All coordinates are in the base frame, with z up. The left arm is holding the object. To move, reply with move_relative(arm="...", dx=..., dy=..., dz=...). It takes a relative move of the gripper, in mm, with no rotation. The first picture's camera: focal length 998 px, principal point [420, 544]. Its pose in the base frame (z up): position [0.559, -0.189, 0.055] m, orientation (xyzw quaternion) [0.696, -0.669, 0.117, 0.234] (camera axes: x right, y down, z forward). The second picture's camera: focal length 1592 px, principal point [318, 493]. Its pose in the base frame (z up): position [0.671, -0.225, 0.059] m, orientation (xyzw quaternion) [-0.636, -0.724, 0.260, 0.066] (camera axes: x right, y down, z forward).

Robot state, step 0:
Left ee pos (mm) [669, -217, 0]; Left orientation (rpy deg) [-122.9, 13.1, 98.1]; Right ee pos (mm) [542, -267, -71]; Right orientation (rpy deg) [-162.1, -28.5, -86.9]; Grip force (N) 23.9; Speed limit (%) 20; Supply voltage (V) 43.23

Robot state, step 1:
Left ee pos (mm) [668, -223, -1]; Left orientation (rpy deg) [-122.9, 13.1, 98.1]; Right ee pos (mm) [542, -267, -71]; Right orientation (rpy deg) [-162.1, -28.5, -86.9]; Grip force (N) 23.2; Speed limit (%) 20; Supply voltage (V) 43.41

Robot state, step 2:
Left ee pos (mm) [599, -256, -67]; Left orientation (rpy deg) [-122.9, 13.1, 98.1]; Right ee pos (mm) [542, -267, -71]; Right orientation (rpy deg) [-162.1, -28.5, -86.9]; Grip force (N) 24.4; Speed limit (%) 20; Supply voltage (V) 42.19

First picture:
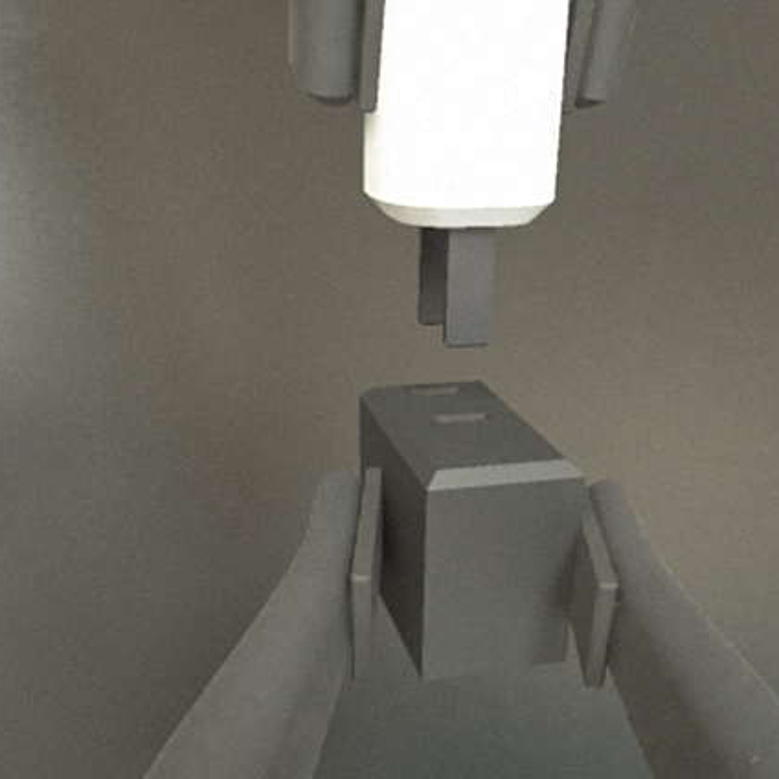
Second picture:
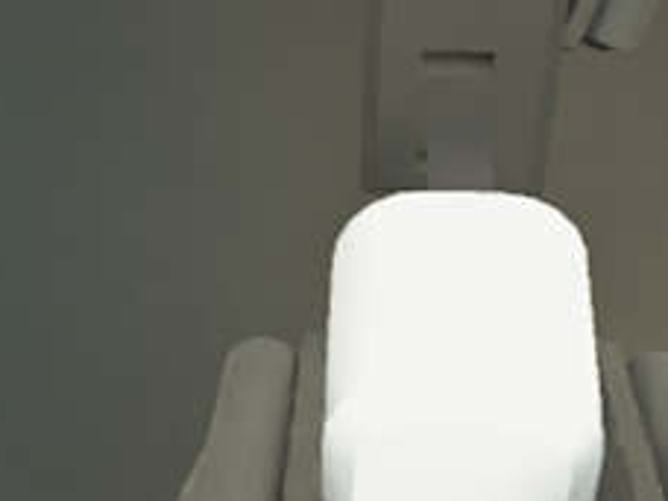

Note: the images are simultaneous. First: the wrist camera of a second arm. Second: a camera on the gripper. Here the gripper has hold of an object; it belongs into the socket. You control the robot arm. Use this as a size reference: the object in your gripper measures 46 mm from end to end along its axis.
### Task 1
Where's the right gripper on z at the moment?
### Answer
-71

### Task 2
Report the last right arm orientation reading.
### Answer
[-162.1, -28.5, -86.9]

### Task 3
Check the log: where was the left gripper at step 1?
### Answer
[668, -223, -1]

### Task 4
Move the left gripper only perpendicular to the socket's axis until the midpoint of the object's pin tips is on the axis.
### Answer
move_relative(arm="left", dx=0, dy=0, dz=0)
